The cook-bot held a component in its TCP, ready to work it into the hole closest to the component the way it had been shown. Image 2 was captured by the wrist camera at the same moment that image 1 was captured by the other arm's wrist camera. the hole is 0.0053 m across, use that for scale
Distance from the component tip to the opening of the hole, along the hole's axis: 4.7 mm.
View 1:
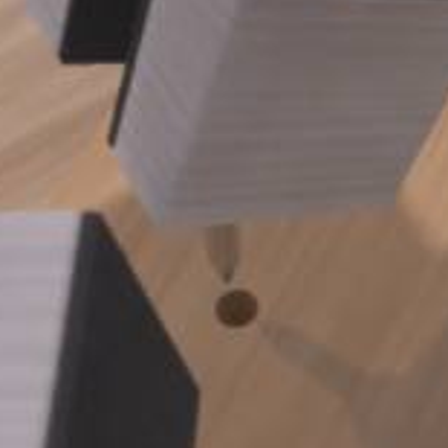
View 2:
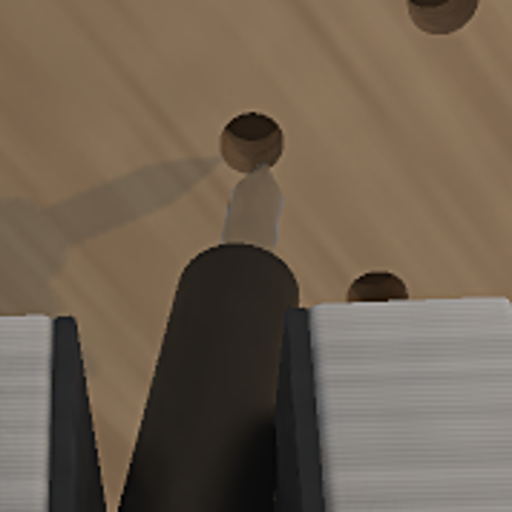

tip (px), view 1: (227, 281)
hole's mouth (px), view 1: (236, 308)
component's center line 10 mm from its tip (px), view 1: (222, 234)
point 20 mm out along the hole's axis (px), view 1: (208, 209)
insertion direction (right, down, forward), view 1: [0.03, 0.50, 0.87]
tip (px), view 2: (263, 164)
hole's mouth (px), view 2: (251, 143)
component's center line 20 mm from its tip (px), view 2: (237, 299)
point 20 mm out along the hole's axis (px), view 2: (248, 249)
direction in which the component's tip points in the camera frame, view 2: [0.20, -0.63, 0.75]
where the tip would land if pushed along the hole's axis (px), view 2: (263, 143)
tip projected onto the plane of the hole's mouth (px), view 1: (233, 302)
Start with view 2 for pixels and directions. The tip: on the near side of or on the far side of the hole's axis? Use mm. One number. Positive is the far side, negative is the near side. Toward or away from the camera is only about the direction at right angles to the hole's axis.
0
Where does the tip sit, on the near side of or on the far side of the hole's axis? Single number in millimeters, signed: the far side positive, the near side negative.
0
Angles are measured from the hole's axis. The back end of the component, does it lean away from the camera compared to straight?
Yes
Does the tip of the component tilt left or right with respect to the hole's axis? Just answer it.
right
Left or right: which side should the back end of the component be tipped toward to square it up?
Right
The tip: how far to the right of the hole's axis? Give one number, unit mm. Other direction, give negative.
1
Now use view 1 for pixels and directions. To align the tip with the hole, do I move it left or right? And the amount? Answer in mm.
0 mm
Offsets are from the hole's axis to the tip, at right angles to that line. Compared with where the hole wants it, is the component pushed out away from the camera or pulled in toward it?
Pushed out
